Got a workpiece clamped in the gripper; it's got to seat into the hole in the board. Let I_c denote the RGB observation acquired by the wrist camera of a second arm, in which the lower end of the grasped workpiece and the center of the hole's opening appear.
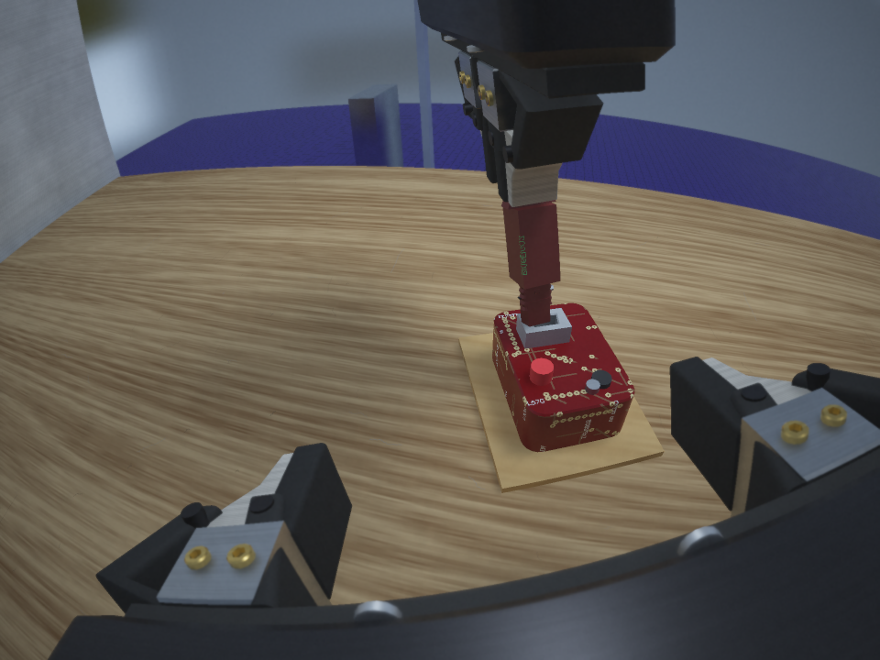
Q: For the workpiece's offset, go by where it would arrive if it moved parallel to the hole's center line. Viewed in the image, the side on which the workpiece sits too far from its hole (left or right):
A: Left
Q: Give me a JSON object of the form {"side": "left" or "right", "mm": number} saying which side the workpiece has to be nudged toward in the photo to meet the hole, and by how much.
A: {"side": "right", "mm": 3}
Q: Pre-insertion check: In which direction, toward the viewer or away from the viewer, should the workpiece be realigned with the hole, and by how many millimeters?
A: Away from the viewer, 3 mm
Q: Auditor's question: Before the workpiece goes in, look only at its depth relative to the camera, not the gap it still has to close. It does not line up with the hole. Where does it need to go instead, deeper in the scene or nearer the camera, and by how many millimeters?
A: Deeper in the scene, 3 mm
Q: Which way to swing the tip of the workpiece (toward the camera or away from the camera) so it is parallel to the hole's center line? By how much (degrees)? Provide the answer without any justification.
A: away, 12°
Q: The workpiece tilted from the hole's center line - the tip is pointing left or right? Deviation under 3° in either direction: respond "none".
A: right
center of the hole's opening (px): [544, 320]
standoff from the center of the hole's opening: 1 mm
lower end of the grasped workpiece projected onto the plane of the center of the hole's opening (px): [536, 323]
